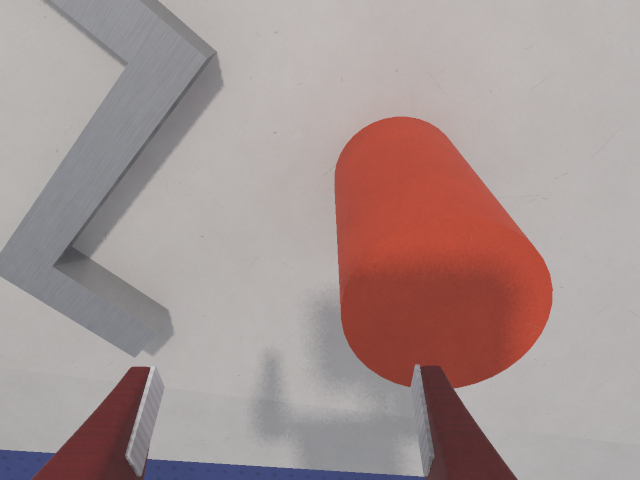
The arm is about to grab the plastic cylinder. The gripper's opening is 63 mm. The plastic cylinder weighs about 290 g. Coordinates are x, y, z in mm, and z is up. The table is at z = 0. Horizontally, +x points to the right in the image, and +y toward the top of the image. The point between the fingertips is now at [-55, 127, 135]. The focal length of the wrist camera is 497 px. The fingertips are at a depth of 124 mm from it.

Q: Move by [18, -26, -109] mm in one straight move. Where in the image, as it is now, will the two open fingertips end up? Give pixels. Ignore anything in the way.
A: [276, 254] and [410, 254]

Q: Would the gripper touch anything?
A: Yes.
